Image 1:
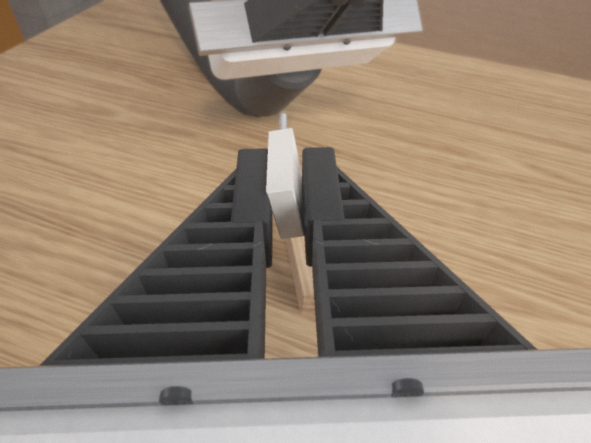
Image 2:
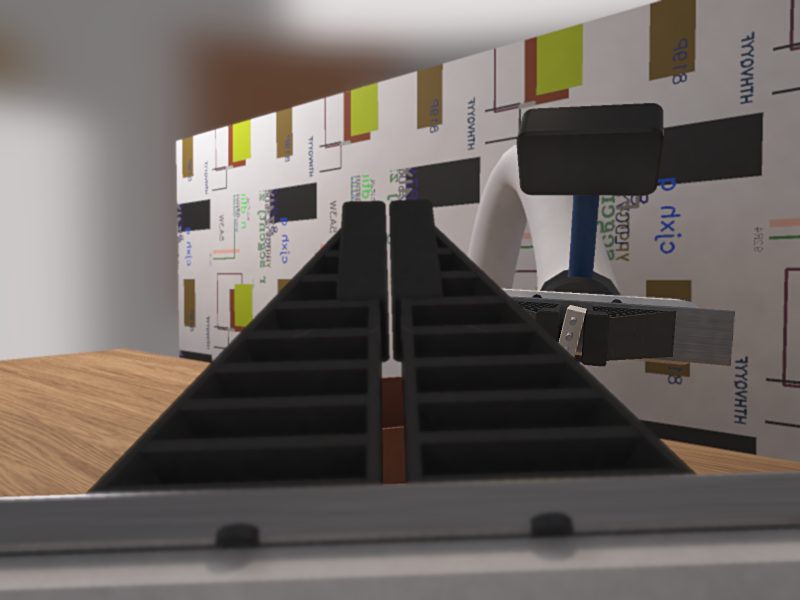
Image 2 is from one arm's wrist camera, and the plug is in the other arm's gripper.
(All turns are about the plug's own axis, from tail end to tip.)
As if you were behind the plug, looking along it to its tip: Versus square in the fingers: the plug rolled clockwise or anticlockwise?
Anticlockwise
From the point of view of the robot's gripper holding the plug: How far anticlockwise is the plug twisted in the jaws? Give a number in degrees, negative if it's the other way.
10
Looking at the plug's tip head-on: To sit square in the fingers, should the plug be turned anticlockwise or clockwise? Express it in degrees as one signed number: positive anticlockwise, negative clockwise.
10
